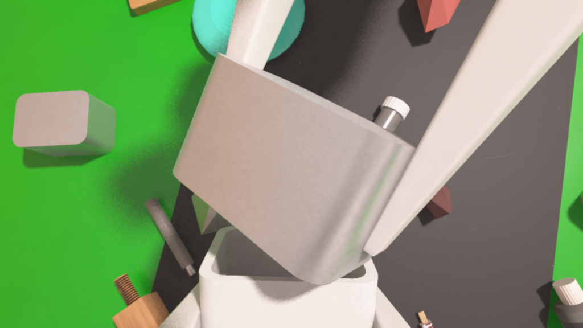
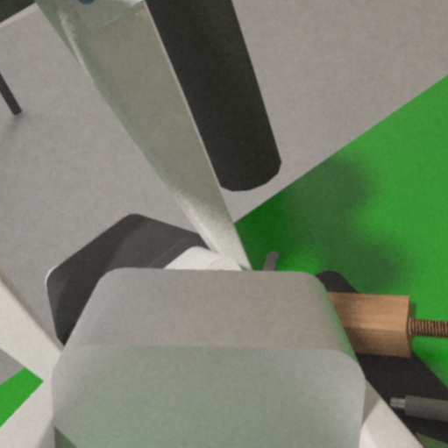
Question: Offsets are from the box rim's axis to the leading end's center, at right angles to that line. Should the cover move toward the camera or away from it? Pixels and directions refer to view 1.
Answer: away
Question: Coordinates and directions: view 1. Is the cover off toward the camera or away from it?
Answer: toward
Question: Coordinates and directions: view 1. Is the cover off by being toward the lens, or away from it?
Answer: Toward the lens, 5.7 mm.
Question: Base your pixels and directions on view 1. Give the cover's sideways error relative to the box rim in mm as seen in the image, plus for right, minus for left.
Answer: -5.0 mm
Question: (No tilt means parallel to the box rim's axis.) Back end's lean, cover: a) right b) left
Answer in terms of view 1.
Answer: a
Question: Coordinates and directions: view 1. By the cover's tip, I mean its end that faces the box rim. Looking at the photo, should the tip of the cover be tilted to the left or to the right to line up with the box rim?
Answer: To the right.
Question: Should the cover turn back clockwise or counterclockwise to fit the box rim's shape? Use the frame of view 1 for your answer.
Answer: counterclockwise
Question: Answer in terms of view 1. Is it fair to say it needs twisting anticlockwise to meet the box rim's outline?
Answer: Yes
